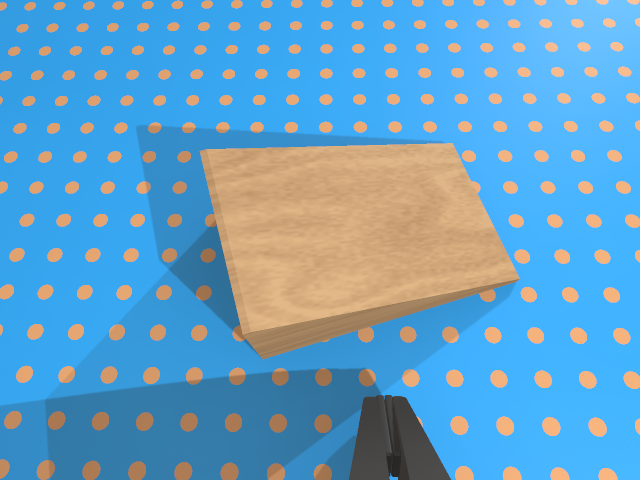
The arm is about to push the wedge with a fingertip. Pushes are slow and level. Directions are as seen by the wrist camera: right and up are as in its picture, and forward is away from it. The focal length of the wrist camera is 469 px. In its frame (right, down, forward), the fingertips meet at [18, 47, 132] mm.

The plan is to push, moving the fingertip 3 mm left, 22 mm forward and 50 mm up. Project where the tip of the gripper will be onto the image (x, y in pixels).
[363, 229]

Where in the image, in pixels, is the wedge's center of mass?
[331, 239]

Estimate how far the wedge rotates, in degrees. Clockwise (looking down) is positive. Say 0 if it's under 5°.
-19

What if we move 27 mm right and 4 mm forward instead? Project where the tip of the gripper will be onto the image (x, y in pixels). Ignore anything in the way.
[474, 400]
